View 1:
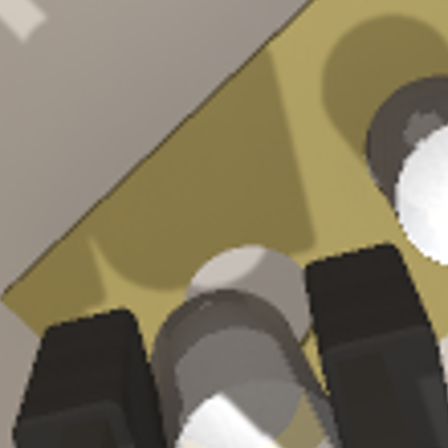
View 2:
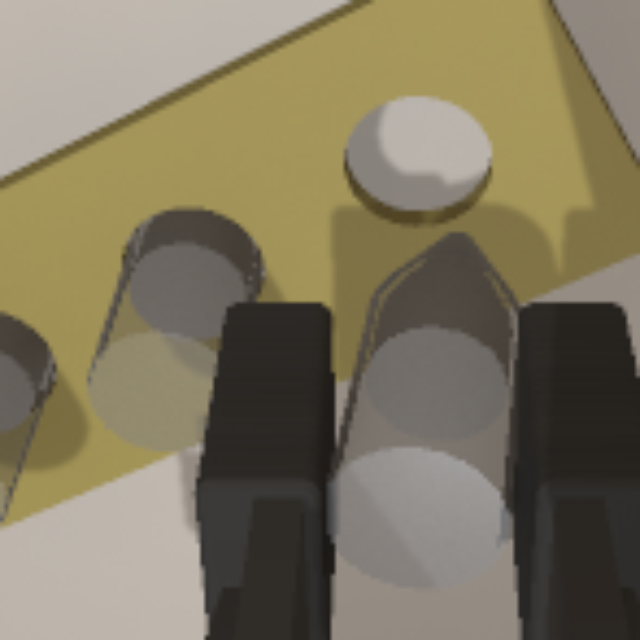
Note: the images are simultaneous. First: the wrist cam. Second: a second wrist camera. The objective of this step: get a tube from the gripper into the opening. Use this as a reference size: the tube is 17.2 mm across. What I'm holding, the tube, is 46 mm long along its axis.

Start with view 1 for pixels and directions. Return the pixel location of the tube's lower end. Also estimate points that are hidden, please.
x=209, y=319

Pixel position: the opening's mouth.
x=250, y=311

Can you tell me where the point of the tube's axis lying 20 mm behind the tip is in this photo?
x=229, y=373

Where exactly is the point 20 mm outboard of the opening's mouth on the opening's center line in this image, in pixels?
x=258, y=364

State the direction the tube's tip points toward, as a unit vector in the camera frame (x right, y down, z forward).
[-0.09, -0.34, 0.94]

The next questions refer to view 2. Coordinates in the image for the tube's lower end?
x=458, y=247

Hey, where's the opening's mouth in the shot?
x=418, y=163

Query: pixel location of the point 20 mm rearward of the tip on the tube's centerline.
x=441, y=351

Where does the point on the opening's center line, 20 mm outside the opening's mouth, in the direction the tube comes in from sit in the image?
x=415, y=254

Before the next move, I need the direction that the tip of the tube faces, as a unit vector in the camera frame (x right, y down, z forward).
[0.12, -0.52, 0.85]

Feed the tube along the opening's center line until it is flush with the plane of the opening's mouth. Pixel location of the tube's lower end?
x=457, y=194

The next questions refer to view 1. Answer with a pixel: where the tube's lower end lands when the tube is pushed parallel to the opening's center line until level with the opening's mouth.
x=207, y=290

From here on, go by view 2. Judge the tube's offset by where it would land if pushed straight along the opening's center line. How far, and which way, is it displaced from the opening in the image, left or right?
4.8 mm right

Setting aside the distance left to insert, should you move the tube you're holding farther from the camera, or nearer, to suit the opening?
Nearer

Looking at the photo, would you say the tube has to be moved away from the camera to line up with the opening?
No

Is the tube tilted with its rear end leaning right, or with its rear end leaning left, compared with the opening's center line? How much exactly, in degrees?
5° left

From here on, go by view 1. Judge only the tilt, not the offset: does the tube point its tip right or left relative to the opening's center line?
left

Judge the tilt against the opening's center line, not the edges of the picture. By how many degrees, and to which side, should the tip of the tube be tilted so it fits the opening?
5° to the right

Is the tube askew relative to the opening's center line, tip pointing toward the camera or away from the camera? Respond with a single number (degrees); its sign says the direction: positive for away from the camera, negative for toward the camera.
1
